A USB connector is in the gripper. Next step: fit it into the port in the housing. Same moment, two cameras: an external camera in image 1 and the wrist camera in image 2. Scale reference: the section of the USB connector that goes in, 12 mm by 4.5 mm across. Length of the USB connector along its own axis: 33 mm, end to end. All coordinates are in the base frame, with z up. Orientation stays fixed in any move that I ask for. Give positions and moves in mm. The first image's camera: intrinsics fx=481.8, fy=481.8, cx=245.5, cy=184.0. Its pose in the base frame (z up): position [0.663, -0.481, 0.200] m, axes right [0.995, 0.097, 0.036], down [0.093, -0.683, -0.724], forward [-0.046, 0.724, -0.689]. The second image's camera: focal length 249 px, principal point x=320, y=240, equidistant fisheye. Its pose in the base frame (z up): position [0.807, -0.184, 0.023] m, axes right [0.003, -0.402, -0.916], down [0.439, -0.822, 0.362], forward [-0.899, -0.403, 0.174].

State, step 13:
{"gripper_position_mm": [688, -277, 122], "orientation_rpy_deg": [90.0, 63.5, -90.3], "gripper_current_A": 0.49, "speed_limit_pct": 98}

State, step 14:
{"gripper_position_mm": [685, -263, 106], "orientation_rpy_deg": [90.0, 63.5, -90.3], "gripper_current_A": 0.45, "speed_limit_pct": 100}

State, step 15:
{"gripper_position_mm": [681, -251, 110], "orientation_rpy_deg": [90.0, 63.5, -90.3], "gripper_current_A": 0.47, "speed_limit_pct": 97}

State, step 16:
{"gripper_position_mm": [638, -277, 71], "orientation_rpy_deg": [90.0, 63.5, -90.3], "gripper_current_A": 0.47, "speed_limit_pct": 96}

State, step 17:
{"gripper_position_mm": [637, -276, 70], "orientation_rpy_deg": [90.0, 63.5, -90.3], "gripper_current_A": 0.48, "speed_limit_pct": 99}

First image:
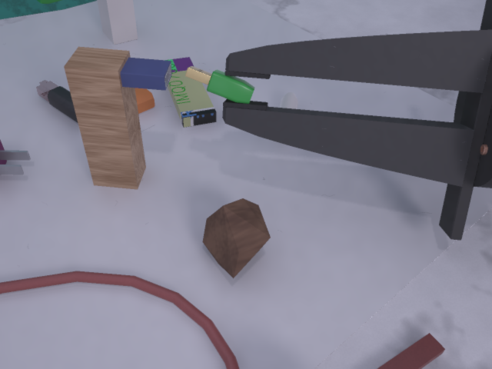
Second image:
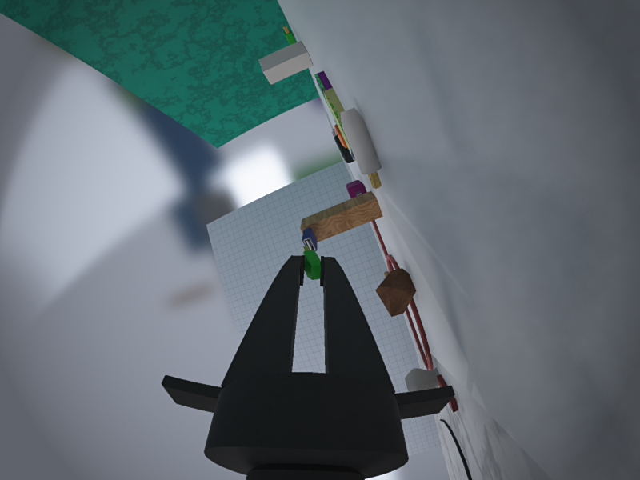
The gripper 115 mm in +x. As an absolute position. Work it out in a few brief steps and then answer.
Now at [637, -276, 70]
Move by [115, 0, 0]
x: 637 + 115 = 752
y: -276 + 0 = -276
z: 70 + 0 = 70
=> [752, -276, 70]
